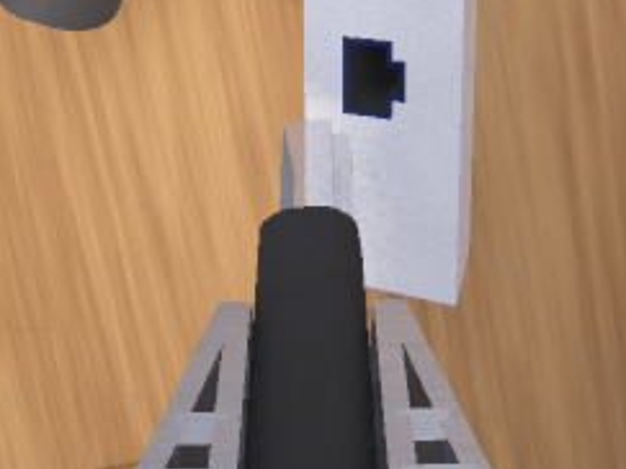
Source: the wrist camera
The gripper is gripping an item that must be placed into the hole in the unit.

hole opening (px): [367, 77]
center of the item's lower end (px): [311, 145]
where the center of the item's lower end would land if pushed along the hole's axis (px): [354, 94]
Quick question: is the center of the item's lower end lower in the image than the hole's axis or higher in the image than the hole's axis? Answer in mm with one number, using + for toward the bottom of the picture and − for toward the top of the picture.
+3.3
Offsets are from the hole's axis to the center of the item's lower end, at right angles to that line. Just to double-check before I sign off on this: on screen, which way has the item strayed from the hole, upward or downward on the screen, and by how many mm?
Downward, 3.3 mm
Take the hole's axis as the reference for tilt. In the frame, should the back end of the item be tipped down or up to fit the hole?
up
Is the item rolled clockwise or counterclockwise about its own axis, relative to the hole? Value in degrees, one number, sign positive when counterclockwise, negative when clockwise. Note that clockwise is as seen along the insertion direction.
+2
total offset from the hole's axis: 4.0 mm
